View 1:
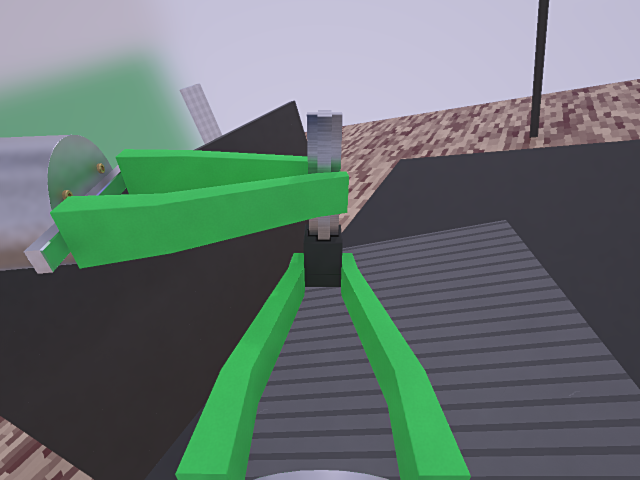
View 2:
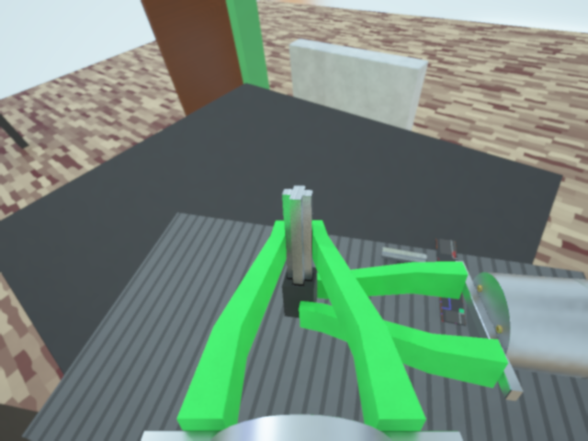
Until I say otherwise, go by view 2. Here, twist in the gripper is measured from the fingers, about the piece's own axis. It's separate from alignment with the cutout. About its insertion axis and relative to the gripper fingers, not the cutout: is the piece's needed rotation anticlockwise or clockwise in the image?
anticlockwise
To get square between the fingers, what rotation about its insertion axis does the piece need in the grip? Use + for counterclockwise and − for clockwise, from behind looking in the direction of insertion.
9.5°
